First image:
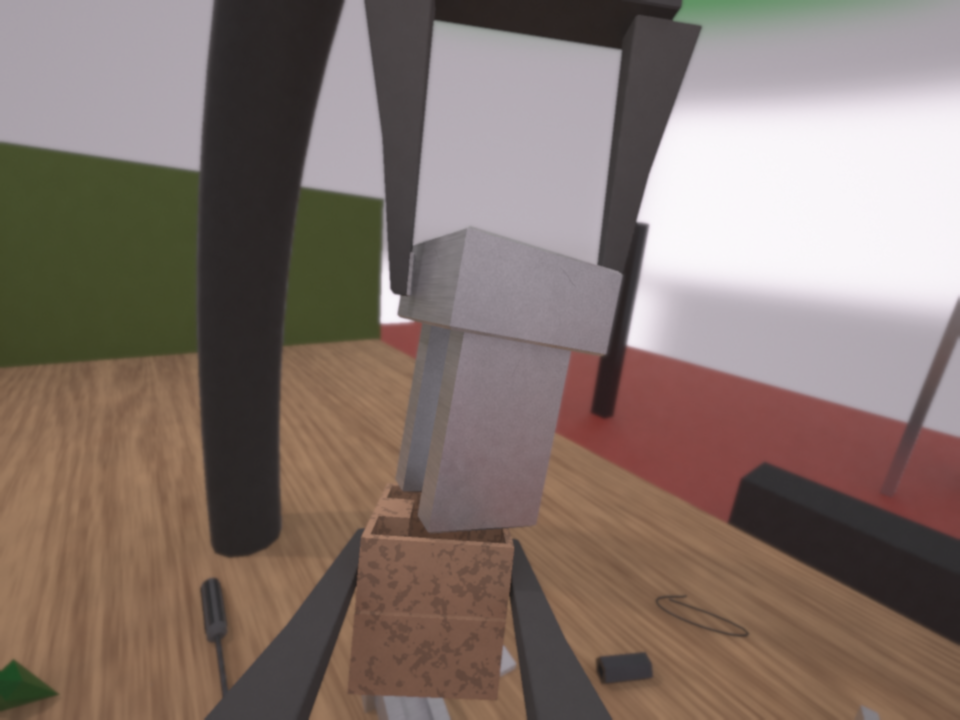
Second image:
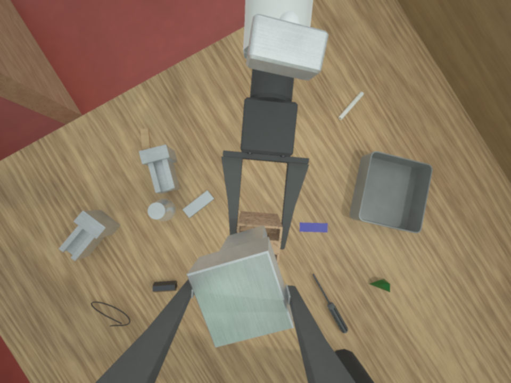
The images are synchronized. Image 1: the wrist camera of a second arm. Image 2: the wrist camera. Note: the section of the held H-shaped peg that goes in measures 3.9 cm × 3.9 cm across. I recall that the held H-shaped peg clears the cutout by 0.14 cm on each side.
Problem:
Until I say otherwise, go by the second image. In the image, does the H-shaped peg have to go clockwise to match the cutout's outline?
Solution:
Yes.

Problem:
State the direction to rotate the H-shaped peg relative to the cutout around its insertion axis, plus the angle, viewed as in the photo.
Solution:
clockwise, 23°

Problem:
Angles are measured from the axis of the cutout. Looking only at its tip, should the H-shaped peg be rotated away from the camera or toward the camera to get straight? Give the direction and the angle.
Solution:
Toward the camera, 2°

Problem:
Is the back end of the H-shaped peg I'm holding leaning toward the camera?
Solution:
Yes.

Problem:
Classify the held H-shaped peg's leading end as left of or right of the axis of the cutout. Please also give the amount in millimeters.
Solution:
left, 6.7 mm

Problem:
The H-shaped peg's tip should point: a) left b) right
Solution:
a

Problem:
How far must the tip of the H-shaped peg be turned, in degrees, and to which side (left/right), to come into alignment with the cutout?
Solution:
4 degrees, left

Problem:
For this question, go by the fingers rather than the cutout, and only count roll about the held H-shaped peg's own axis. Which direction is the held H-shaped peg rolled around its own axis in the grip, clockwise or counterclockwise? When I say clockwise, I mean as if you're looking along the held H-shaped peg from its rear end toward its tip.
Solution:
counterclockwise

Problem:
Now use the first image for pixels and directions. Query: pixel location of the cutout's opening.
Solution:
x=441, y=510

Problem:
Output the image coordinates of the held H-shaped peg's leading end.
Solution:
x=461, y=504

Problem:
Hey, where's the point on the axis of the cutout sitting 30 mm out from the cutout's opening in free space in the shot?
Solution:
x=450, y=428

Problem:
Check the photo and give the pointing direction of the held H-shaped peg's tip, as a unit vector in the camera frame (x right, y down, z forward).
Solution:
[-0.18, 0.98, 0.08]

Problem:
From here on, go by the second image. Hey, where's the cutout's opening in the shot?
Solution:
x=258, y=246

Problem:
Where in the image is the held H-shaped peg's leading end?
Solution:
x=251, y=247

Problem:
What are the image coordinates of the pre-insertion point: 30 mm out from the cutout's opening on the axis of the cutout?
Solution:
x=259, y=260

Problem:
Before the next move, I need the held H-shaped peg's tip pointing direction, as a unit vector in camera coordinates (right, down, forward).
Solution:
[0.05, -0.15, 0.99]

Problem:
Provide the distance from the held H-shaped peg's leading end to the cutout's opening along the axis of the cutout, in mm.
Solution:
2.7 mm

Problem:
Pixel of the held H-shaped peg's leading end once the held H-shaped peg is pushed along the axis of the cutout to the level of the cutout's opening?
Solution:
x=251, y=246

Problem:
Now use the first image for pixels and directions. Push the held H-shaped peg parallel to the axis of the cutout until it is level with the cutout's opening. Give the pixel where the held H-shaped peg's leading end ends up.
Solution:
x=460, y=511

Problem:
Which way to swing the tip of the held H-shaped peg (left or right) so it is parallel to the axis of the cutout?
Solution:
right

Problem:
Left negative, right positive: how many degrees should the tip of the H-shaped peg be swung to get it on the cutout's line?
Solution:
5°
